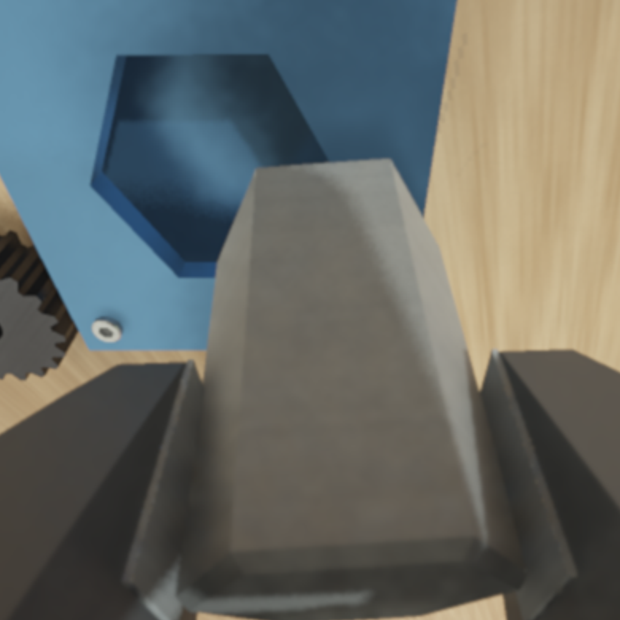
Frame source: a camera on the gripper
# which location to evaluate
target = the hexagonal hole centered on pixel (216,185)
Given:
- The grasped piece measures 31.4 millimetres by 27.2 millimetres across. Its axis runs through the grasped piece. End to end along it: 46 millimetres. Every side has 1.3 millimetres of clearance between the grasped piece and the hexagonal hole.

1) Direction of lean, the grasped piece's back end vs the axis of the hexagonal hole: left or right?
right

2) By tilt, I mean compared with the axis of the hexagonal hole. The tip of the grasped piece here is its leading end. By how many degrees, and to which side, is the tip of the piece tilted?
5° to the left

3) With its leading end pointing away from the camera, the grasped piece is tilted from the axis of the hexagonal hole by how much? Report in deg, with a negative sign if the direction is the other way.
-8

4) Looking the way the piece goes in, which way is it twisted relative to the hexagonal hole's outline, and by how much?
Counterclockwise, 3°

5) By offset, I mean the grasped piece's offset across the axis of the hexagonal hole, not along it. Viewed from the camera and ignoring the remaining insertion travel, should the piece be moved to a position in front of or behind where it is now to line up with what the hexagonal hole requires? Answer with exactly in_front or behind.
in_front

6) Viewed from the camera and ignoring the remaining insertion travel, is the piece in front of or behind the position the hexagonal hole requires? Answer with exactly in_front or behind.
behind

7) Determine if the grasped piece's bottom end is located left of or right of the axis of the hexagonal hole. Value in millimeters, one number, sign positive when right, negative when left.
16.5

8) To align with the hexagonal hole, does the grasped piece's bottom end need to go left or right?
left

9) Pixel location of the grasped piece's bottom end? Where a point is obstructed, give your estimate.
[327, 249]

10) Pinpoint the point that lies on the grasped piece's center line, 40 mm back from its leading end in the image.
[348, 531]

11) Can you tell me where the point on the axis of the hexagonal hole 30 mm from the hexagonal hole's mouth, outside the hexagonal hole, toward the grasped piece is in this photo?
[160, 330]

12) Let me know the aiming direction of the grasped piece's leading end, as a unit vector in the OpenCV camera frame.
[-0.05, -0.82, 0.57]

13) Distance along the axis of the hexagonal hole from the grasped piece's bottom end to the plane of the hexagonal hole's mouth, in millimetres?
3.3 mm

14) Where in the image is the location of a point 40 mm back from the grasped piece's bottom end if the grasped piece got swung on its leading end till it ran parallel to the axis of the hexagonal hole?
[325, 504]

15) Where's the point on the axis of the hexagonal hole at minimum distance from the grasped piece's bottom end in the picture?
[211, 196]

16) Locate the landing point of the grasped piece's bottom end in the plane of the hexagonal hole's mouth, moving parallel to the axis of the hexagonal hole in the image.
[328, 237]

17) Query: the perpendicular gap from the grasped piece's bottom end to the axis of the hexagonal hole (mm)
17.0 mm
